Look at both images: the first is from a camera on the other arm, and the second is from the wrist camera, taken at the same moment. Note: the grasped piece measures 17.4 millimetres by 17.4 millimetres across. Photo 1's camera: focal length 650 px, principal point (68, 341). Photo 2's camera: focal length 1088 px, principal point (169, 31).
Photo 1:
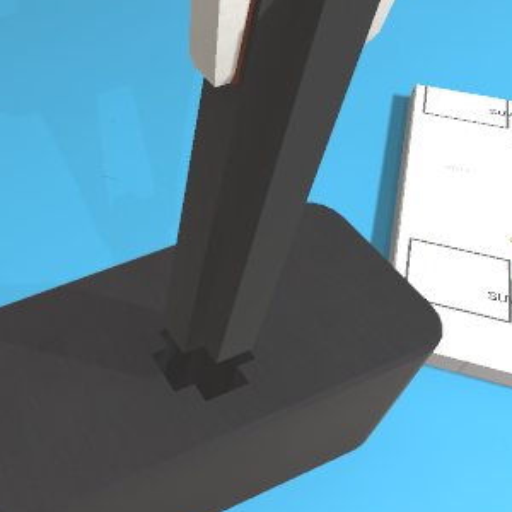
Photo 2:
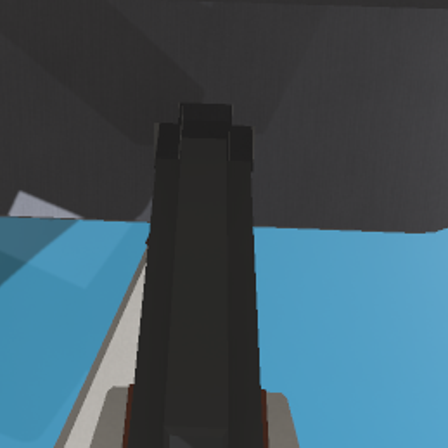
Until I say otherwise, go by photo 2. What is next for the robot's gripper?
It's lined up and straight, so slide it straight in.
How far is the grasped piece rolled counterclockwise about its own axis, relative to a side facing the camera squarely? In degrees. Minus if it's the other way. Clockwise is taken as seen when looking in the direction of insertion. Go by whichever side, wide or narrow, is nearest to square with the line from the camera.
0
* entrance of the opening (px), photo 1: (202, 356)
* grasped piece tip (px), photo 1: (210, 325)
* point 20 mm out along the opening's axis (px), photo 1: (217, 297)
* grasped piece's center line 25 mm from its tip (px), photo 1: (233, 237)
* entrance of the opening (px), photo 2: (204, 147)
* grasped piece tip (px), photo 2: (203, 176)
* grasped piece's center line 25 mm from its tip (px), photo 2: (200, 257)
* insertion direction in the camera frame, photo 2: [0.05, -0.42, 0.90]
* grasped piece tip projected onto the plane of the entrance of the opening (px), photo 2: (204, 146)
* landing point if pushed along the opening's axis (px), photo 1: (202, 355)
